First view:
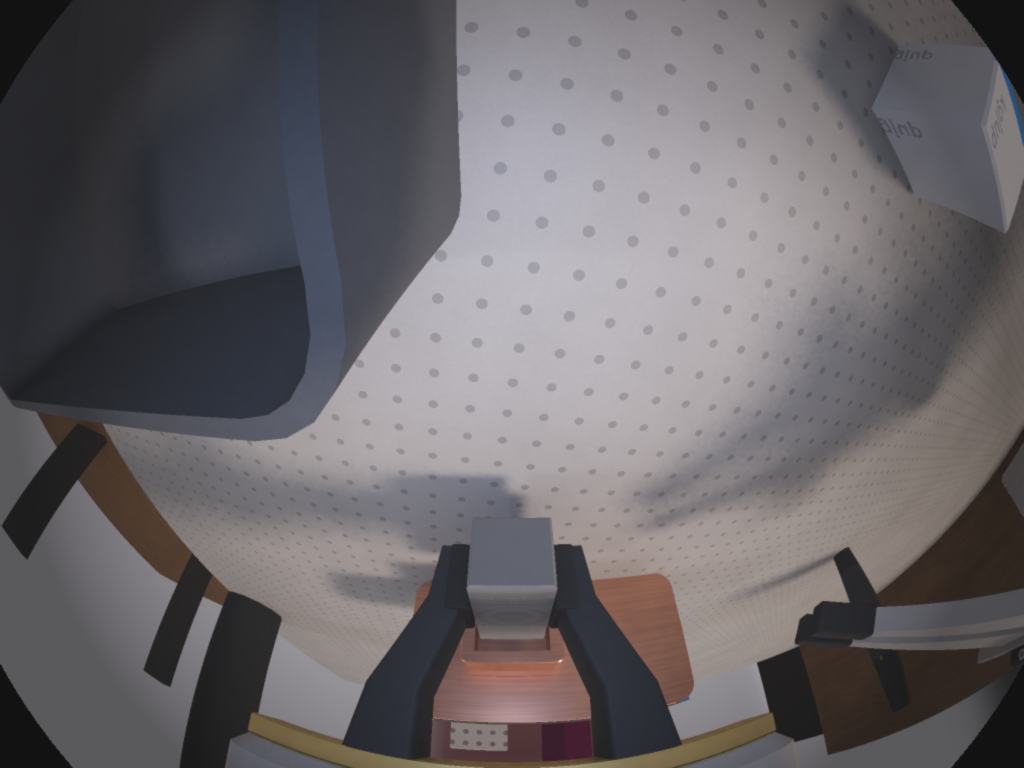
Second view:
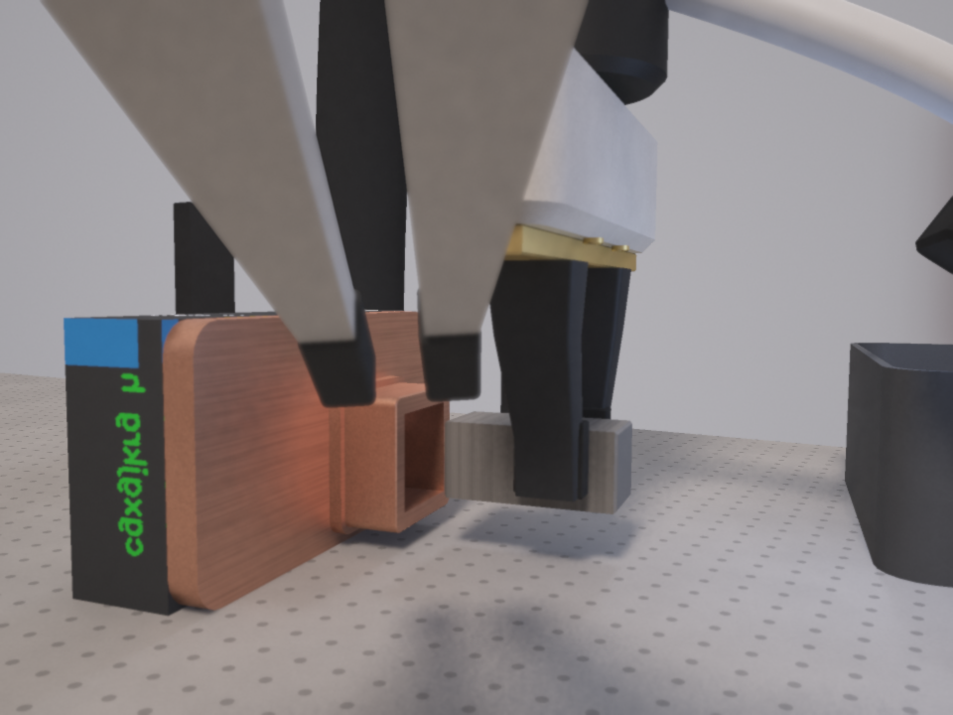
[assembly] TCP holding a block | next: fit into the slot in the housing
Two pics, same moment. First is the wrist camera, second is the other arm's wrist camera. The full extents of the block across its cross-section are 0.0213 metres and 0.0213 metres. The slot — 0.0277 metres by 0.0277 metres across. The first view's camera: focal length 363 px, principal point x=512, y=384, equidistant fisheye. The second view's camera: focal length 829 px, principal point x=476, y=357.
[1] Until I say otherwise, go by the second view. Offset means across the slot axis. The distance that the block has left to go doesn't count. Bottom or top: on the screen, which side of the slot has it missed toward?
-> top
